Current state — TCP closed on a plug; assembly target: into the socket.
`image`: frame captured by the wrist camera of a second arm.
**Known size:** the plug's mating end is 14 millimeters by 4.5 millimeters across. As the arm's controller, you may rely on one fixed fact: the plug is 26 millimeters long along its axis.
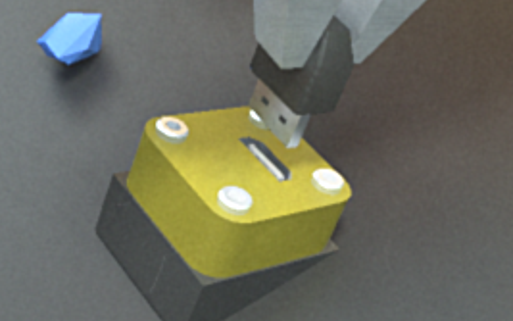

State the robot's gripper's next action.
Move the plug 1 mm right and 1 mm to the near side. Then slide it straight in.
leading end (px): (275, 126)
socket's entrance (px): (267, 158)
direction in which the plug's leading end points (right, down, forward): [-0.33, 0.87, 0.37]
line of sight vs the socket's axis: 58°
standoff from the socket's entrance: 7 mm
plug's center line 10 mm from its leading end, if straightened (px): (292, 86)
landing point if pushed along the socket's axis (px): (263, 154)
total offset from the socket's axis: 1 mm
